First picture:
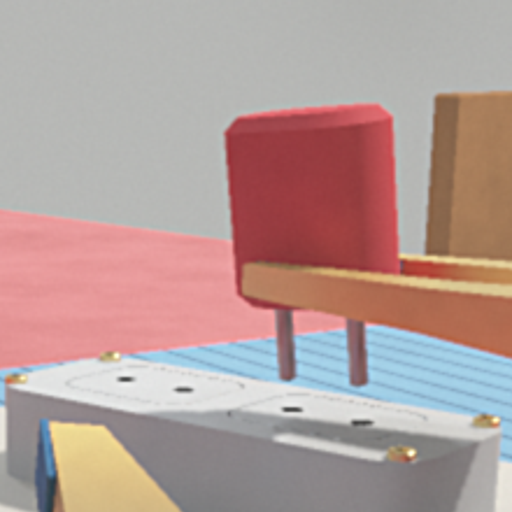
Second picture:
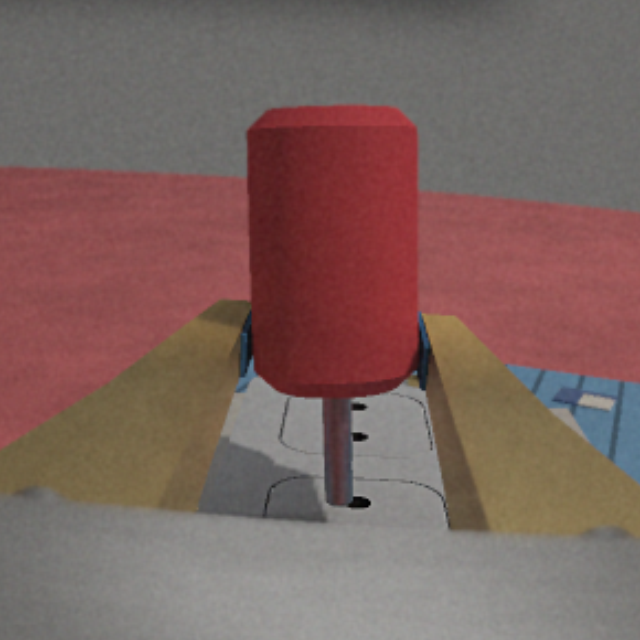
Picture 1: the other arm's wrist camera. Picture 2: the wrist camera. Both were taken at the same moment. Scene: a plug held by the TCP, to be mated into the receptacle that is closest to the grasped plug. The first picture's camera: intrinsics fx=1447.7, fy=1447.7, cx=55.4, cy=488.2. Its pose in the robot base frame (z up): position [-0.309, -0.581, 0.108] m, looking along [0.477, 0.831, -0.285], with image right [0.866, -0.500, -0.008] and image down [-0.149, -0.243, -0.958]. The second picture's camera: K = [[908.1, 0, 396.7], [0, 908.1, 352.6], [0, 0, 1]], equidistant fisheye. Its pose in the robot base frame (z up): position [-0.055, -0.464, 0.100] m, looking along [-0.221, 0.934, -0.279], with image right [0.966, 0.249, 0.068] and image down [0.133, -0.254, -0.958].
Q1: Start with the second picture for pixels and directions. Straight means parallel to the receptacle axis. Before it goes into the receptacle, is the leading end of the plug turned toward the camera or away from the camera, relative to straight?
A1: toward
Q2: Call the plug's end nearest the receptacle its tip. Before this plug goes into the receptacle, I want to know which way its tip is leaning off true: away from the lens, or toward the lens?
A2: Toward the lens
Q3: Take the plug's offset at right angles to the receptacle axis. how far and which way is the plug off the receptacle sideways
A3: 3.2 mm left
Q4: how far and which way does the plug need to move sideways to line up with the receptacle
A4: 3.2 mm right
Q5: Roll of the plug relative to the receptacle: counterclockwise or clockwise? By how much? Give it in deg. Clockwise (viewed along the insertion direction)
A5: 0°
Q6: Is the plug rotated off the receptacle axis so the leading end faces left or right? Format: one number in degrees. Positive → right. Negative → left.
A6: +4
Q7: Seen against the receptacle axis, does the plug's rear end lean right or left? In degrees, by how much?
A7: left, 4°
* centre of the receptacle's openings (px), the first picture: (326, 415)
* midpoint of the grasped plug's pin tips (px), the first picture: (322, 382)
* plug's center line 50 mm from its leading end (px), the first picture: (309, 159)
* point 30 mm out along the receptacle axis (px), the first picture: (332, 286)
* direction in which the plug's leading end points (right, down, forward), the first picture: [0.11, 0.95, 0.29]
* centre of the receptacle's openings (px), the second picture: (356, 526)
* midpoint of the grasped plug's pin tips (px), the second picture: (340, 482)
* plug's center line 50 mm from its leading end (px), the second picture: (333, 178)
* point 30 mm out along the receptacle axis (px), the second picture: (366, 359)
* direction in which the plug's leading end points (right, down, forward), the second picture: [0.01, 0.98, 0.21]
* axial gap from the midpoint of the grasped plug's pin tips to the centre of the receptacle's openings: 8.6 mm
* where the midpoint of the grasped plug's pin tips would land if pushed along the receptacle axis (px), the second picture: (337, 527)
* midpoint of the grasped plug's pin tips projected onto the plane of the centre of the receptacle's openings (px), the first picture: (321, 418)
